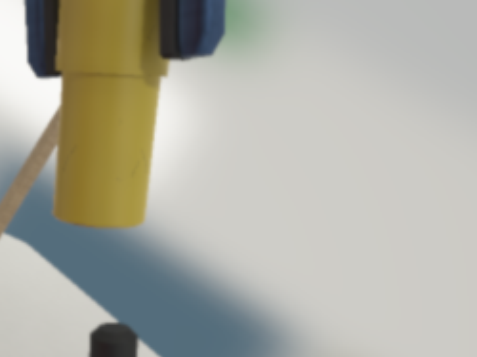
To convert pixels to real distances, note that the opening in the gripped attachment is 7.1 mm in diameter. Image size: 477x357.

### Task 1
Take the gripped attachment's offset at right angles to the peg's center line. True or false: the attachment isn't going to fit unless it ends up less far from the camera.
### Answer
True
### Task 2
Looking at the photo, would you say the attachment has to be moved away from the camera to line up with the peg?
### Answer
No
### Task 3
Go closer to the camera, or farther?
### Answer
Closer.
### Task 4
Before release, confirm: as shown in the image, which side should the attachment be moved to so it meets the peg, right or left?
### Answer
Right
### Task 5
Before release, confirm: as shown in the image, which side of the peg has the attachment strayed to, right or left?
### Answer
Left
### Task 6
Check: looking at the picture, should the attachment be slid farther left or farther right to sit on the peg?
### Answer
Farther right
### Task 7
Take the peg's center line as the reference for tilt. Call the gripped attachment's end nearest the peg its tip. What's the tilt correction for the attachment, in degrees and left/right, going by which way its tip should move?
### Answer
3.1° right
